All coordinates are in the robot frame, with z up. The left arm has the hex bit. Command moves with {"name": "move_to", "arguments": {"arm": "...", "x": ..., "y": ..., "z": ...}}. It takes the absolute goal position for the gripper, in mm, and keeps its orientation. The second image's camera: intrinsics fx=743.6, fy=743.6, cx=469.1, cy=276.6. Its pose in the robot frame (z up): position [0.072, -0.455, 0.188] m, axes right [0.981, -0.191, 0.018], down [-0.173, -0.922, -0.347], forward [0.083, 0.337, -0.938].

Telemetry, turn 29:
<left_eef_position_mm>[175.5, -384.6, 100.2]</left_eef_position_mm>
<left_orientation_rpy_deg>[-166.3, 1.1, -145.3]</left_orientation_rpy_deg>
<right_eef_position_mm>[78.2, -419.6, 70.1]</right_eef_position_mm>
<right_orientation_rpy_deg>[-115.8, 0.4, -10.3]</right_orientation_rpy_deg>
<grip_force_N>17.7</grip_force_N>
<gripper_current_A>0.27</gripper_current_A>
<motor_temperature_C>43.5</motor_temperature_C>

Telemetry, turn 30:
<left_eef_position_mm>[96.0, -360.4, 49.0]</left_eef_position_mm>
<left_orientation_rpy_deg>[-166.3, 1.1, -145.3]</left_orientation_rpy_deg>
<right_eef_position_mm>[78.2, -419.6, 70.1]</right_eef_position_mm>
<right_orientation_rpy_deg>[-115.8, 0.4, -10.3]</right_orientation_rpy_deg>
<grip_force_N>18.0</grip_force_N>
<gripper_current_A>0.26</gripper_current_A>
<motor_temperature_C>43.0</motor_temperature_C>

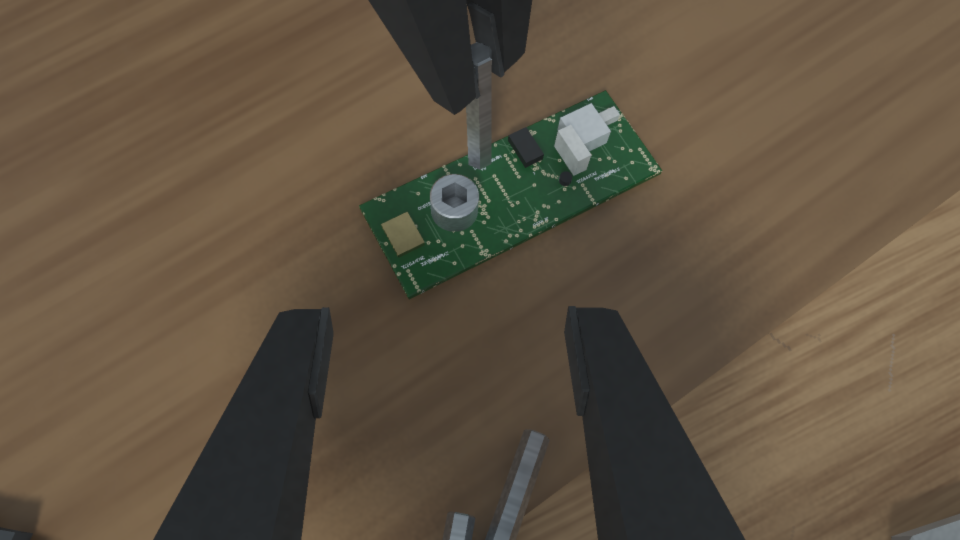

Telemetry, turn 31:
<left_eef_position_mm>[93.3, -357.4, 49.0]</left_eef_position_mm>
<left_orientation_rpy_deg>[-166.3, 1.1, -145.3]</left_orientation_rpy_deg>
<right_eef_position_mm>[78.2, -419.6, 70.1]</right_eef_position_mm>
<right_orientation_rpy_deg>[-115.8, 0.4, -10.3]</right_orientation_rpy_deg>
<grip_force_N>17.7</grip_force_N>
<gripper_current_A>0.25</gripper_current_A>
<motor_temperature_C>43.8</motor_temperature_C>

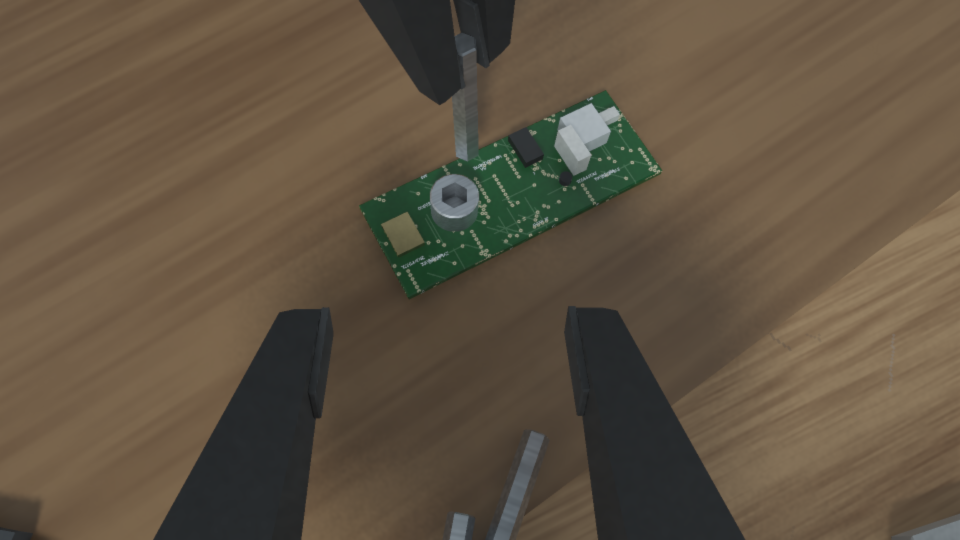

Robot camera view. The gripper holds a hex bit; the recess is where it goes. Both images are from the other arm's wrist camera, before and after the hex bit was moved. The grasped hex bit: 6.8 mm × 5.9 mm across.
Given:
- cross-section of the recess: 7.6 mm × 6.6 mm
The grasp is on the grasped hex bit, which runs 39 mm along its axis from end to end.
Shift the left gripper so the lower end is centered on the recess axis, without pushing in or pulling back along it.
{"name": "move_to", "arguments": {"arm": "left", "x": 88.3, "y": -366.1, "z": 49.0}}

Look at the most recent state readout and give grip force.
17.7 N

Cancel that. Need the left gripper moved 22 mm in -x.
{"name": "move_to", "arguments": {"arm": "left", "x": 71.3, "y": -357.4, "z": 49.0}}

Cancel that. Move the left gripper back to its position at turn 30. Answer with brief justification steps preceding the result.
Now at [93.3, -357.4, 49.0]
Move by [2.7, -3.0, 0.0]
x: 93.3 + 2.7 = 96.0
y: -357.4 - 3.0 = -360.4
z: 49.0 + 0.0 = 49.0
Final answer: {"name": "move_to", "arguments": {"arm": "left", "x": 96.0, "y": -360.4, "z": 49.0}}
